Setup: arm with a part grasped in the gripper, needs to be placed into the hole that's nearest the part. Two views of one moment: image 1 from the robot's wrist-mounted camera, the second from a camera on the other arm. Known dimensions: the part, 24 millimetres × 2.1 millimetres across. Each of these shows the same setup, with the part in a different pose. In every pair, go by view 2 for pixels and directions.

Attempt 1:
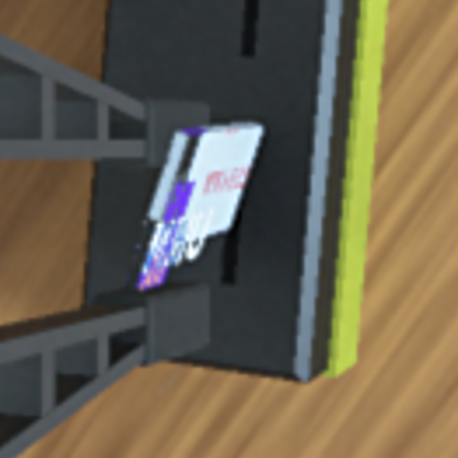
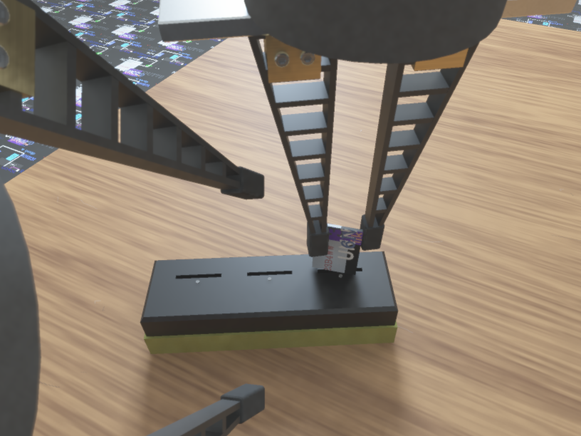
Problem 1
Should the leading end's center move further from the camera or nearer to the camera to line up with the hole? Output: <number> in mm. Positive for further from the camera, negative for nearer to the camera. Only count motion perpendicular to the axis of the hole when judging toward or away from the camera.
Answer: 0.5
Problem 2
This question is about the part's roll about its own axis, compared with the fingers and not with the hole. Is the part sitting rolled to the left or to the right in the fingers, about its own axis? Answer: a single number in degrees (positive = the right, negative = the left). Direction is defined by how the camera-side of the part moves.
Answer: -21
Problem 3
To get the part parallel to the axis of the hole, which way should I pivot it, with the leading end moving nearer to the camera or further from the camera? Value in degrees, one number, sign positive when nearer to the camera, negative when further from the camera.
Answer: 0
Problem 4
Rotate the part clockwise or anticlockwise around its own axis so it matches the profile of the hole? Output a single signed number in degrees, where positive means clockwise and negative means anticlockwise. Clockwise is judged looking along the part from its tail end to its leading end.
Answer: -15
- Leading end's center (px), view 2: (333, 269)
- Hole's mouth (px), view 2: (339, 270)
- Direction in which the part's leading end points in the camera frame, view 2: [-0.04, 0.69, 0.72]
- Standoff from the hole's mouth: 0.6 mm

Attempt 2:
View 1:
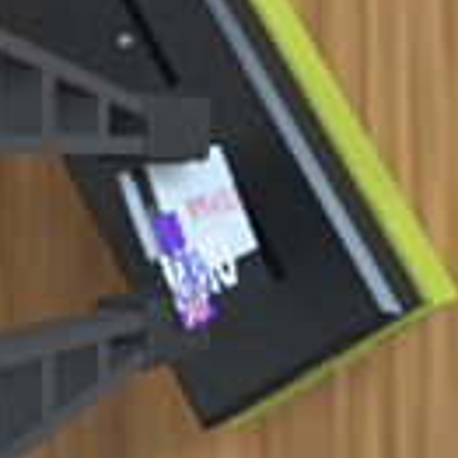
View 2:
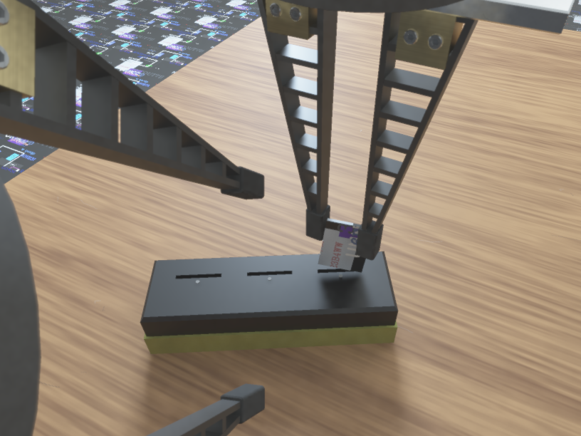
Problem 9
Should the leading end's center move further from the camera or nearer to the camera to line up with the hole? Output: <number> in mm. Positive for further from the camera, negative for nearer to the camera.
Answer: 0.0
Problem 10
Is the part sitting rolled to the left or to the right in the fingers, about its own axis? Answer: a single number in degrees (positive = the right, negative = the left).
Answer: 20
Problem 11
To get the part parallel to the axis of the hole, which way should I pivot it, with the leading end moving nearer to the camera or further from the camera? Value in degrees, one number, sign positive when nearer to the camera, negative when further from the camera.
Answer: -1
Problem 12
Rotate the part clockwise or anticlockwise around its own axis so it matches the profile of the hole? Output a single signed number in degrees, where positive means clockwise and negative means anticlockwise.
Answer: -12
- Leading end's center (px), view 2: (339, 267)
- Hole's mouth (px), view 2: (339, 270)
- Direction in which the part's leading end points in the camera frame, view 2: [-0.12, 0.68, 0.72]
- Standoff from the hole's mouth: 2.6 mm

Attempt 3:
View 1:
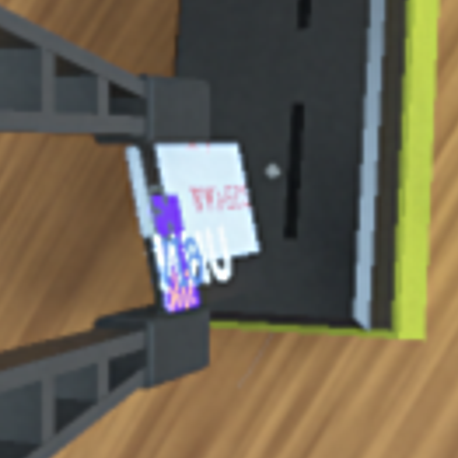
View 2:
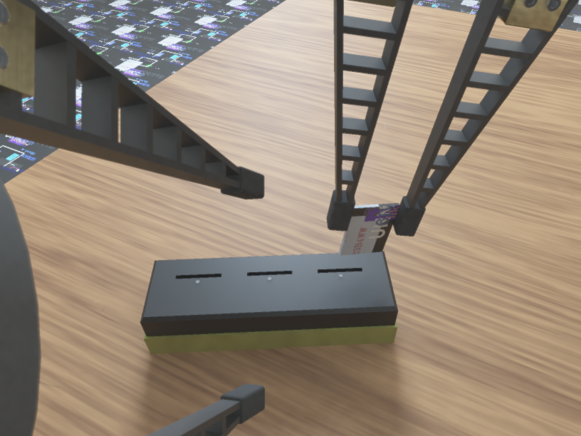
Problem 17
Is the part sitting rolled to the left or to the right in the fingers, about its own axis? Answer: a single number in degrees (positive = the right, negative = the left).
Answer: 12
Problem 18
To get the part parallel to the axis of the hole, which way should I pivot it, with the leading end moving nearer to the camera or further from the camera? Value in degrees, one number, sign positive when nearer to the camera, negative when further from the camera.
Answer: -2
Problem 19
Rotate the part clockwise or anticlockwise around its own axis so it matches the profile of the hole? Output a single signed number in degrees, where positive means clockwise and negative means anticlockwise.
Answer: 12
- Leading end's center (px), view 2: (360, 252)
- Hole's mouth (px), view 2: (339, 270)
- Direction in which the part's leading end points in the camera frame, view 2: [-0.16, 0.69, 0.71]
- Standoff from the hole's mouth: 15.0 mm

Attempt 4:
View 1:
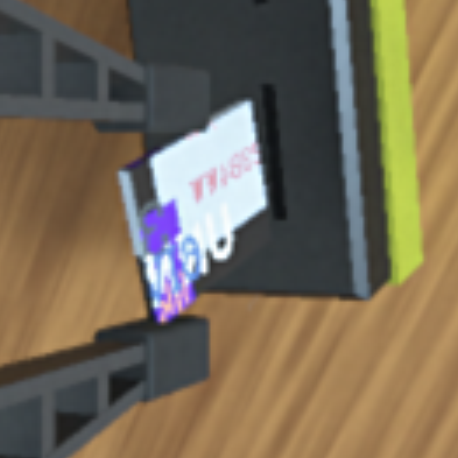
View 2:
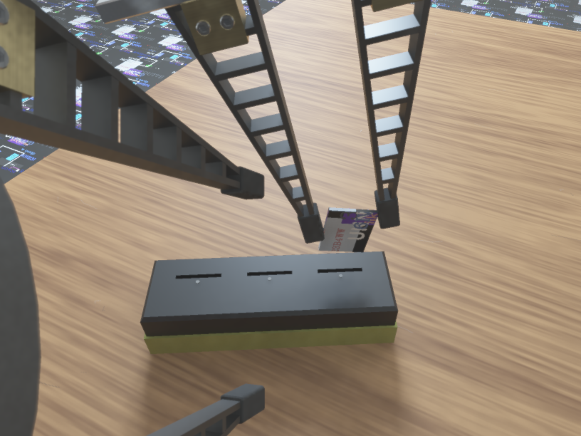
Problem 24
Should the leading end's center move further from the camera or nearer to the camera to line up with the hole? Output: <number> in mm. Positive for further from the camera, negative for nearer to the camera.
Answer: -2.5
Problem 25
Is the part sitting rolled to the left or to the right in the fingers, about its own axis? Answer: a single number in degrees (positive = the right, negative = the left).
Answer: -2
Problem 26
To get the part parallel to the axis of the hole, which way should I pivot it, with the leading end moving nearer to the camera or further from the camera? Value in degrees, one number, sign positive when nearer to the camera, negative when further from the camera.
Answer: 7
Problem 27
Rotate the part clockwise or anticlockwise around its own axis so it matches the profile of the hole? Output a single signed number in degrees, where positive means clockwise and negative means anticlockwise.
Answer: 0
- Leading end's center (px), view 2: (340, 250)
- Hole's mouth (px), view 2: (339, 270)
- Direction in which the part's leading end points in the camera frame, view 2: [-0.13, 0.58, 0.80]
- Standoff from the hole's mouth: 13.2 mm

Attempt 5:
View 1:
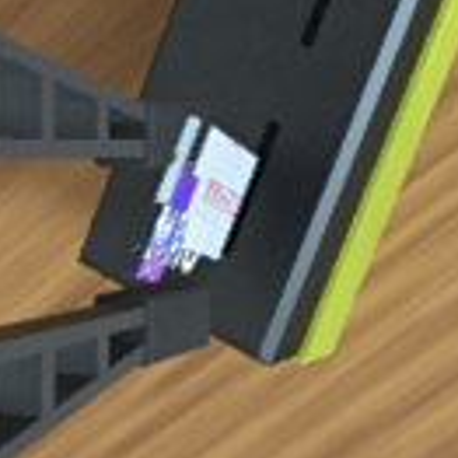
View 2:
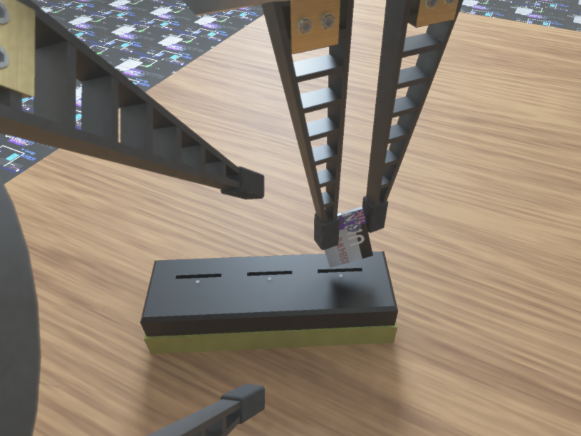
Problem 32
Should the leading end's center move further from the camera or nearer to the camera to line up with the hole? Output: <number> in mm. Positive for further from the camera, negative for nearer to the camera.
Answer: -2.0
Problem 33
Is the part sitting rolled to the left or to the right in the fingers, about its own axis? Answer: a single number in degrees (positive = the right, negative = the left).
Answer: -20
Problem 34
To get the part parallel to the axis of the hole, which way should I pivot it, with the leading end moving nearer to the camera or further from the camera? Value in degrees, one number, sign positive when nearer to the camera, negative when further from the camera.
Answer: -3
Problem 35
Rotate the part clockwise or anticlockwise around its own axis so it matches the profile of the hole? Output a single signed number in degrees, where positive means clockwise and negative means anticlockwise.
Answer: 5
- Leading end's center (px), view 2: (351, 260)
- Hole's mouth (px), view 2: (339, 270)
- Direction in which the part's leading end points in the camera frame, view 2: [0.25, 0.72, 0.64]
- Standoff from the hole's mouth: 6.2 mm
